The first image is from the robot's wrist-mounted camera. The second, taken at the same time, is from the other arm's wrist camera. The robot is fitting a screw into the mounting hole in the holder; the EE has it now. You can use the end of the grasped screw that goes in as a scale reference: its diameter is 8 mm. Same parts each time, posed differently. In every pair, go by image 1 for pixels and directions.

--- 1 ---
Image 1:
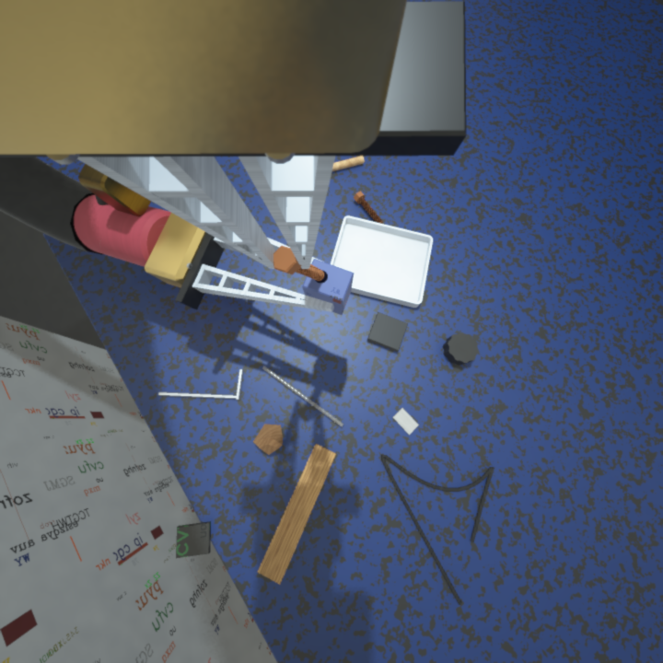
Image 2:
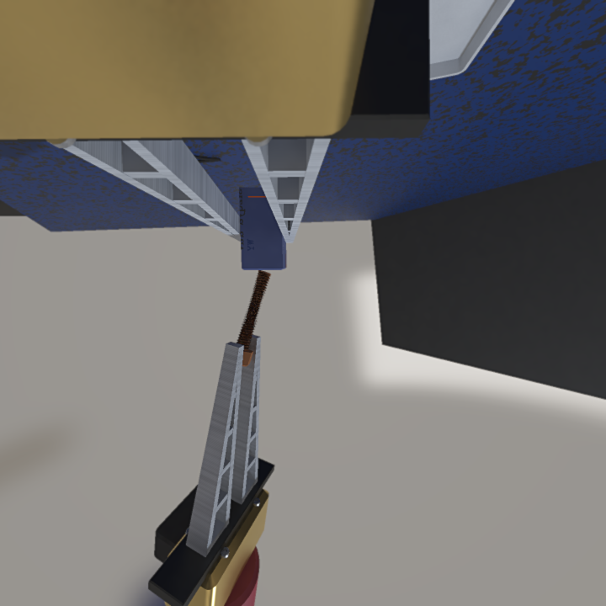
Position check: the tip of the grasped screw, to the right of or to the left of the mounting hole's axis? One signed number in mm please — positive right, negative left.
-1.2

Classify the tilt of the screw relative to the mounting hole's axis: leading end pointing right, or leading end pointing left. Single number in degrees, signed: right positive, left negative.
18

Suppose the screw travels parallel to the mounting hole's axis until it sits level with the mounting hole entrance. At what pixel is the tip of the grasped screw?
(319, 275)

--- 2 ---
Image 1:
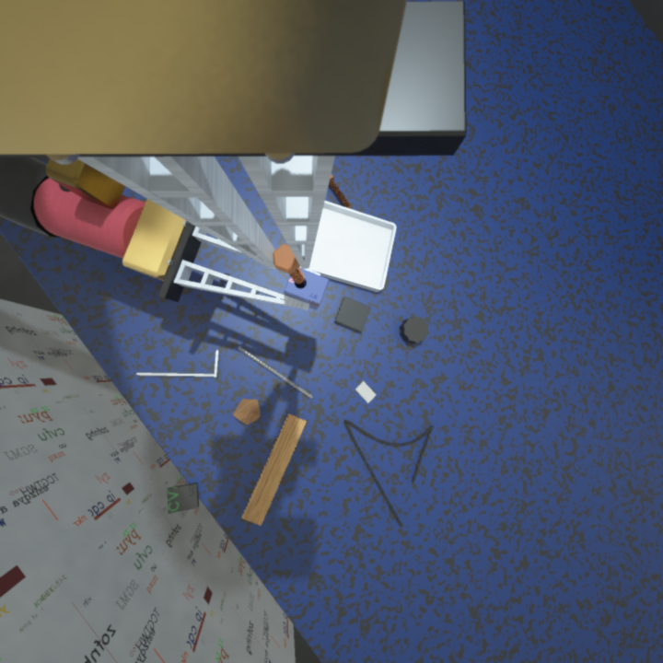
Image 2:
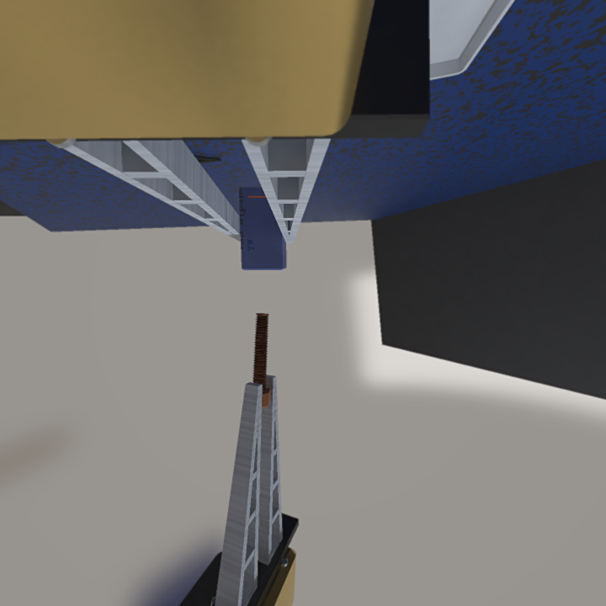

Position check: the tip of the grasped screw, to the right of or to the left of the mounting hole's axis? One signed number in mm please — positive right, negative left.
-1.6

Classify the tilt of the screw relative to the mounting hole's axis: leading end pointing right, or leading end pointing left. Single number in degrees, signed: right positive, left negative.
8

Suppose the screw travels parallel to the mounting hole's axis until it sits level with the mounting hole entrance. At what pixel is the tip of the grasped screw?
(298, 284)

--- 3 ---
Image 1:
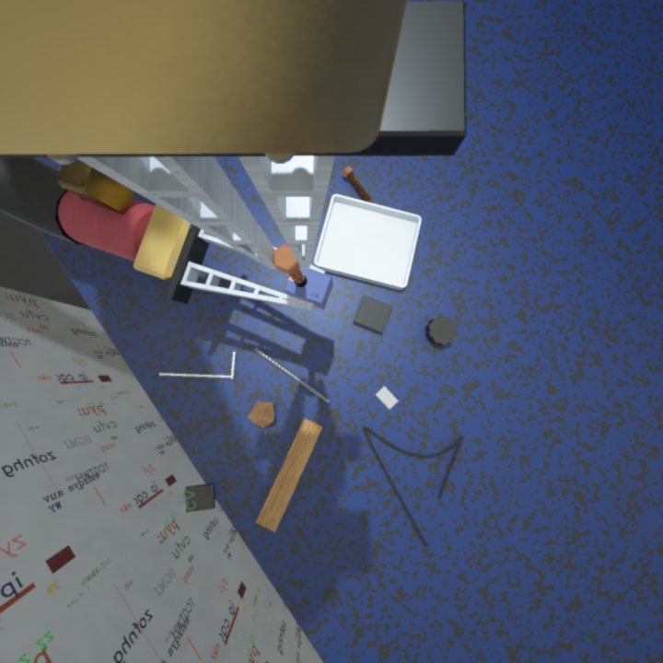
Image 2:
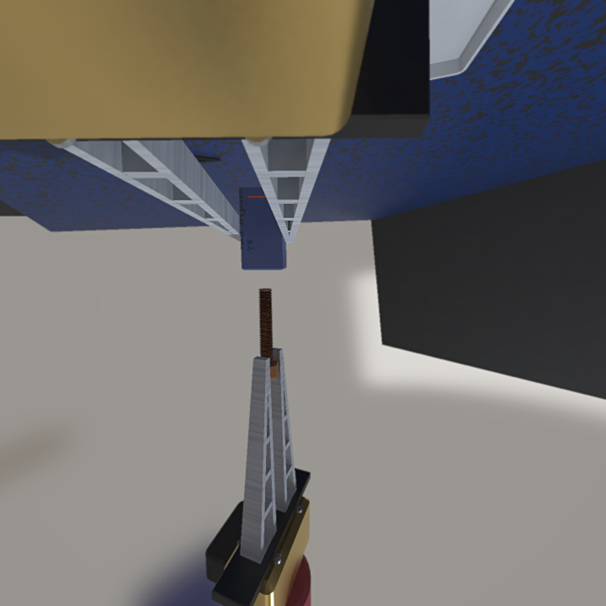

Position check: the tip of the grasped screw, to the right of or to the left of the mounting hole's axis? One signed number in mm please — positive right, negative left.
0.0

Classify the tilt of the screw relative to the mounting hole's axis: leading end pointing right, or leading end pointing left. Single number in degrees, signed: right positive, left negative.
0

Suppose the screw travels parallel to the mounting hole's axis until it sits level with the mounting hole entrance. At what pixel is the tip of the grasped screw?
(300, 280)

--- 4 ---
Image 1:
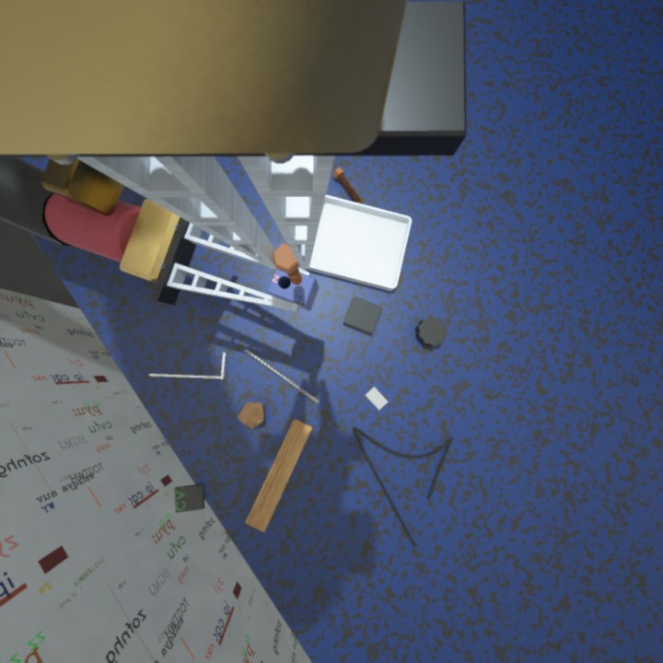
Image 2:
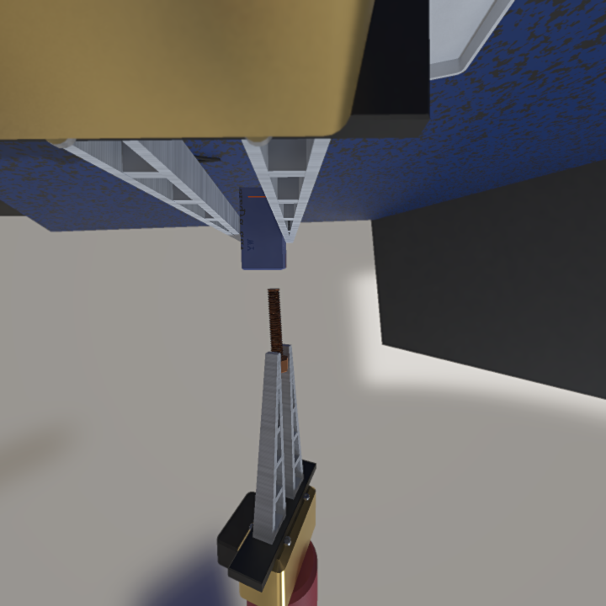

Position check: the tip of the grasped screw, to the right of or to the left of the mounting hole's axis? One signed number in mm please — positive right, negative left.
10.6

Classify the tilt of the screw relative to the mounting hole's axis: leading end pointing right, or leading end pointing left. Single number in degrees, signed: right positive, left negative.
-2

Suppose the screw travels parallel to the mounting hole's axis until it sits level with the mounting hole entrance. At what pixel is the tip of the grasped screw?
(299, 282)

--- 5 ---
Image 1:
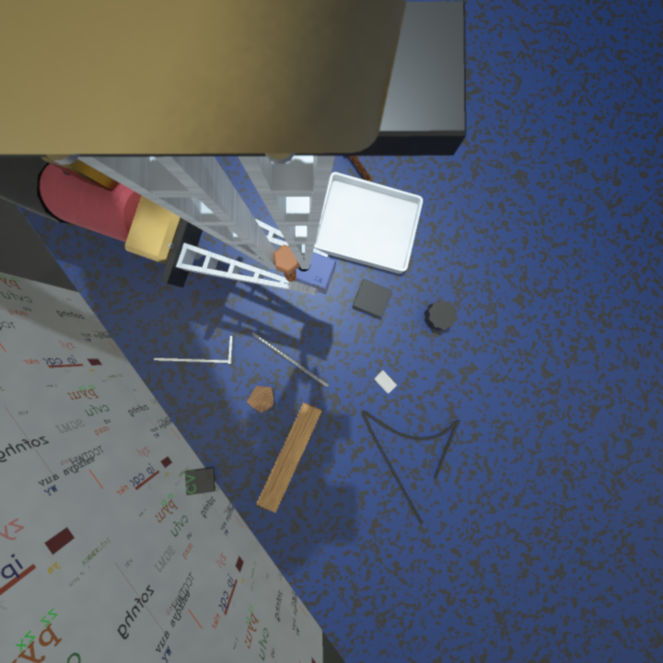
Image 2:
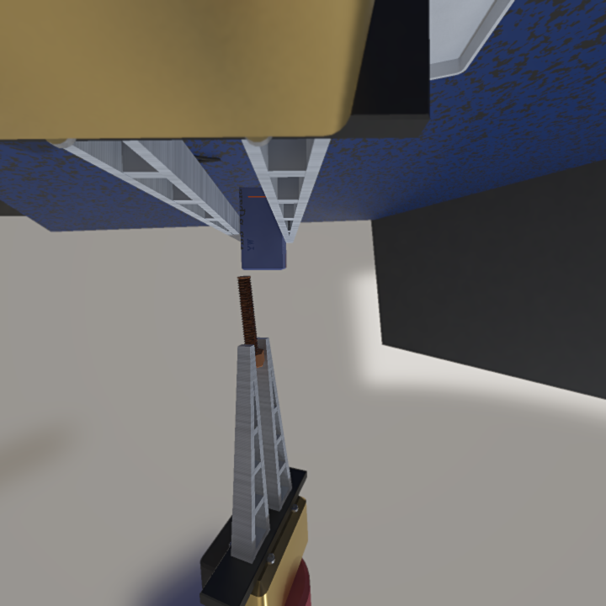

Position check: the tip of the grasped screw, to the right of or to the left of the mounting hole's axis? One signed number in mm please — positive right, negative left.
-8.5

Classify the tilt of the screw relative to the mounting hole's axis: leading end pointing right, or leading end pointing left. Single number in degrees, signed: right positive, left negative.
-5

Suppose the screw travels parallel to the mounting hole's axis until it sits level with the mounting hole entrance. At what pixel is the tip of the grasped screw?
(291, 277)

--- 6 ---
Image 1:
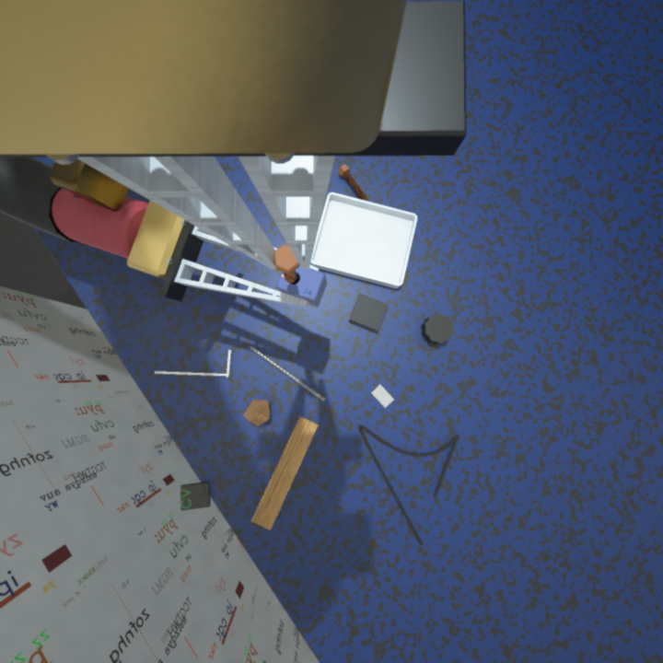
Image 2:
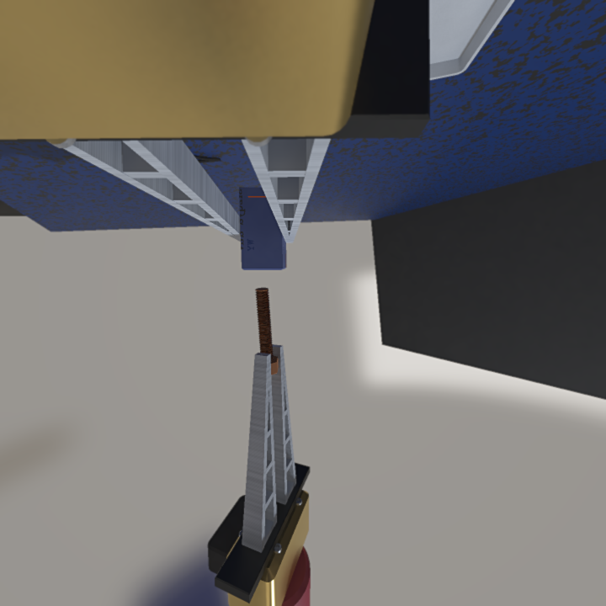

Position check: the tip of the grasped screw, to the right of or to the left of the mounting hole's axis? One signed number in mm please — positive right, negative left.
-0.7

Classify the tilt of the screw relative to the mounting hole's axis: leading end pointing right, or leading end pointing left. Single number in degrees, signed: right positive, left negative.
-7

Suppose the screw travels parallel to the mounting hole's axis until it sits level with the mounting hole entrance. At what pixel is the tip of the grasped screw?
(292, 280)
